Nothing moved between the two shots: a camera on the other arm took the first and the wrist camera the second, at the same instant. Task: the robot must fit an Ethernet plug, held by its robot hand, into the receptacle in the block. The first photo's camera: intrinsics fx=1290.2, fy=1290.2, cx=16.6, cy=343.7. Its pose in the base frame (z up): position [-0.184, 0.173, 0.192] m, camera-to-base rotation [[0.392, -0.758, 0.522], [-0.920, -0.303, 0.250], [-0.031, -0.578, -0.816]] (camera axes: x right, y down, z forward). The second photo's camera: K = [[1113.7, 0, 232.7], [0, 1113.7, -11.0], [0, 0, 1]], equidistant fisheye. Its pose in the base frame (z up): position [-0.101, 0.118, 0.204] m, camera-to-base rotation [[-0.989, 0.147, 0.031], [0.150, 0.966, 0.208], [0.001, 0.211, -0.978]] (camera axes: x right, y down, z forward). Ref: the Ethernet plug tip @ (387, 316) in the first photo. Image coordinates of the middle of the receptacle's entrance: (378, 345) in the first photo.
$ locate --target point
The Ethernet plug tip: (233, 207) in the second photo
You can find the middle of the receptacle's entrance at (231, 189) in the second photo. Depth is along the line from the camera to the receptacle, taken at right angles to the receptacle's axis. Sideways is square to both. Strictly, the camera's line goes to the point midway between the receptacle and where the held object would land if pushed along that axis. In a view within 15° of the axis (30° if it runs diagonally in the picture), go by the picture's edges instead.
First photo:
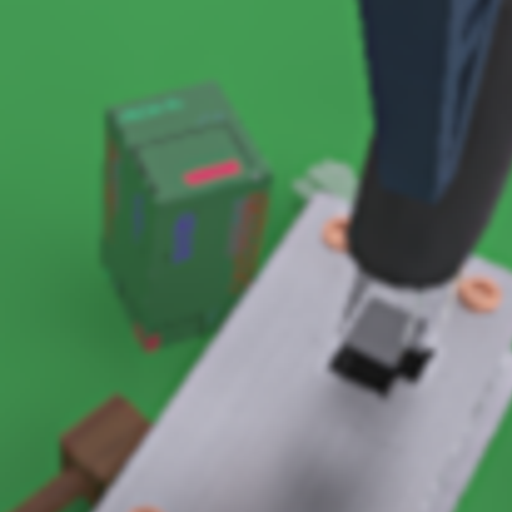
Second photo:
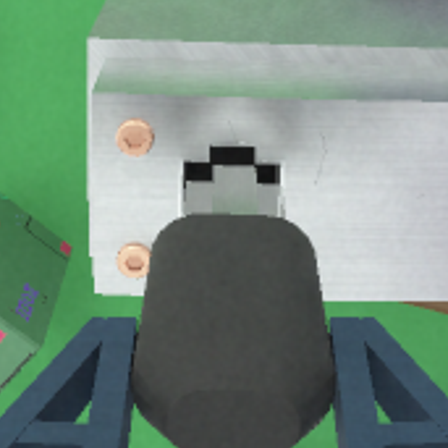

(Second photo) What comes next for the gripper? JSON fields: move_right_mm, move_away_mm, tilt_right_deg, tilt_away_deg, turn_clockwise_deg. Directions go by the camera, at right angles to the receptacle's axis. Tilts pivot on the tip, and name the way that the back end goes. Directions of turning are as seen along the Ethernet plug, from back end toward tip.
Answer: {"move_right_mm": -0.2, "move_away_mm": 0.0, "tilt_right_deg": 0, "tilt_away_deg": 0, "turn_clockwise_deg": -1}
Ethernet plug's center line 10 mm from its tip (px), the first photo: (407, 258)
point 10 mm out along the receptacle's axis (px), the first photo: (396, 290)
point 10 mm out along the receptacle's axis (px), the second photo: (231, 221)
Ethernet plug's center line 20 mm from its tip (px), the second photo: (233, 281)
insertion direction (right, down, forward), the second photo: [0.00, -0.21, 0.98]
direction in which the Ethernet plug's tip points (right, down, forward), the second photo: [0.00, -0.21, 0.98]
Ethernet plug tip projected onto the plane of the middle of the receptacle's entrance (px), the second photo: (233, 189)
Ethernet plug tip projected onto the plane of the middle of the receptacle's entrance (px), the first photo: (377, 346)
